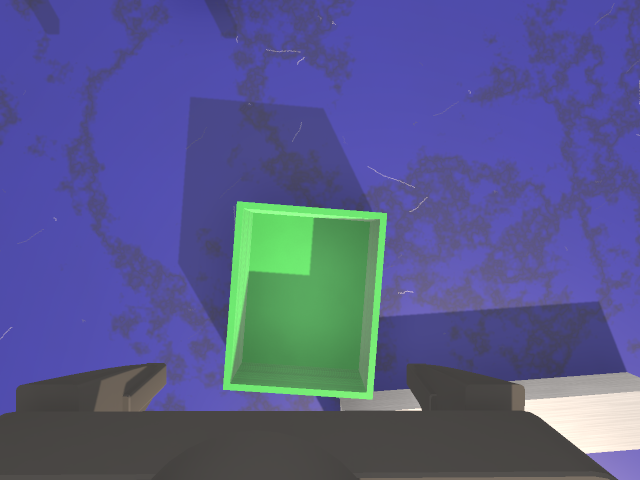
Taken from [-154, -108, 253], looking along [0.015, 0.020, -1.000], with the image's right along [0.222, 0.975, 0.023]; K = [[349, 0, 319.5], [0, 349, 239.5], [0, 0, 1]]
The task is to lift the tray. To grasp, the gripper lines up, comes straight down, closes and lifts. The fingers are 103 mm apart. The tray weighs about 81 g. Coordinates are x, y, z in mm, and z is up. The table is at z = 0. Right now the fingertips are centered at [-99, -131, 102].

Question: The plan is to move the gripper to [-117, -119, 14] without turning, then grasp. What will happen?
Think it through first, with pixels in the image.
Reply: Open fingertips: [232, 293] and [382, 293]
Their height above the table: 14 mm
Way in: clear.
The fingers overlap it by 25 mm from their tips.
Width at the pads: 91 mm
Once gripped, the pads press on it head-on.
Weight: about 81 g
Center of mass: [305, 294], 1 mm horizontally from the middle of where it's gripped
The pads can hold that.
Answer: It's held firmly, and lifts cleanly.

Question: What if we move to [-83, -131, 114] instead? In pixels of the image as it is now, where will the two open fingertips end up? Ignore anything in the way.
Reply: [163, 424] and [422, 423]

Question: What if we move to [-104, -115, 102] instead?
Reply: [202, 354] and [440, 355]

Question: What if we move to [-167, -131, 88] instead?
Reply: [146, 219] and [366, 222]

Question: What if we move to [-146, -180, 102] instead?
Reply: [27, 292] and [271, 293]
